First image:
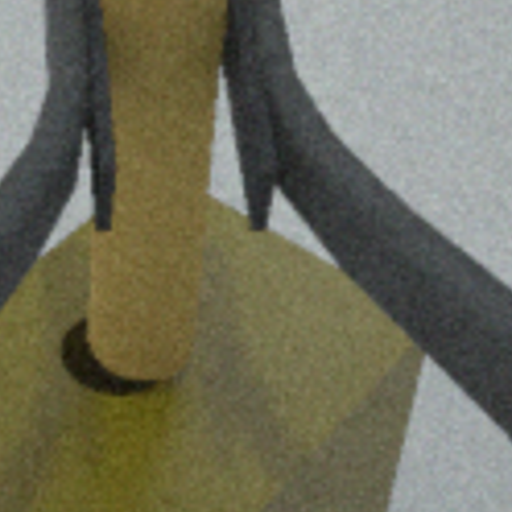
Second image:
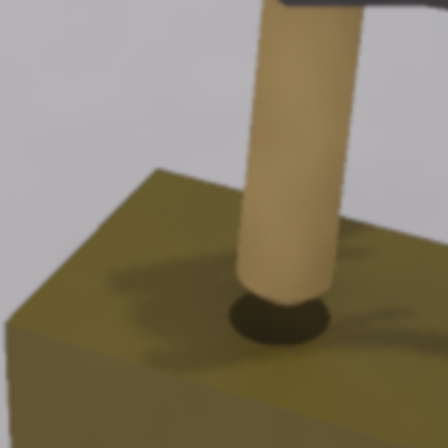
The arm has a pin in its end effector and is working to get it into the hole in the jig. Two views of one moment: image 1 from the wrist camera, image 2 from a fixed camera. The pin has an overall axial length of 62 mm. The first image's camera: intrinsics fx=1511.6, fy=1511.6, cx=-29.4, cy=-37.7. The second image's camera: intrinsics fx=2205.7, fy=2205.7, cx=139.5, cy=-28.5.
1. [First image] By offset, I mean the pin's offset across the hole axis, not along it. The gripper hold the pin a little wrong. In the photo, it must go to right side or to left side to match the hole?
Left side
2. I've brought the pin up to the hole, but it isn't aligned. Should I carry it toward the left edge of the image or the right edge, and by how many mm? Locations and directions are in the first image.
The left edge, 3 mm
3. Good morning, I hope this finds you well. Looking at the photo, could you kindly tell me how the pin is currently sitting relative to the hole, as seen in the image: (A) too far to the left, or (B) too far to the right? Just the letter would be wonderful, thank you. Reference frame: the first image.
B
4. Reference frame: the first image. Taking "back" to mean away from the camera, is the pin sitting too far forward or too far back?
too far forward
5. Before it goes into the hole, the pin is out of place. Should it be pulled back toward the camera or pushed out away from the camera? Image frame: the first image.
Pushed out
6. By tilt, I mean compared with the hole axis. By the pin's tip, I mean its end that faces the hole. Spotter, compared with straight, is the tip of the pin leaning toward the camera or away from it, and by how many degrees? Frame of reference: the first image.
Away from the camera, 4°
